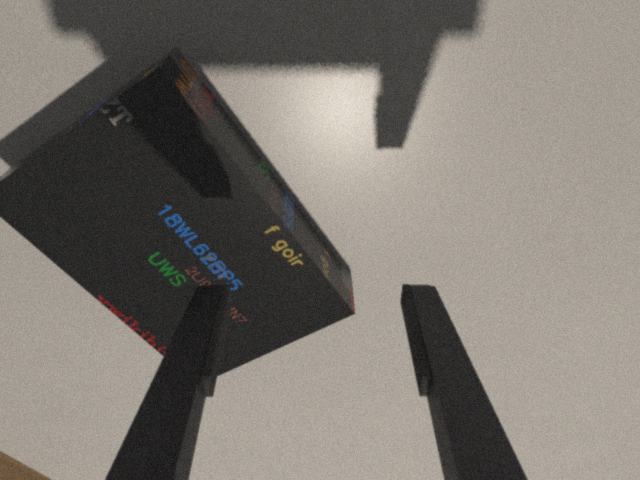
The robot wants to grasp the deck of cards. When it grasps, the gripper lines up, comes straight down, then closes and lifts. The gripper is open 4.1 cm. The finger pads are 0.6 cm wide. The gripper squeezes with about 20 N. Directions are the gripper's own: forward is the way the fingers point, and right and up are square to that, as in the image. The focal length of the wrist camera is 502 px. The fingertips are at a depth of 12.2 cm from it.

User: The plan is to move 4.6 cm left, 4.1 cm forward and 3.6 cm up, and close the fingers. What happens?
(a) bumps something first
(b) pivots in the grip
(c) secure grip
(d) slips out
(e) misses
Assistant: d
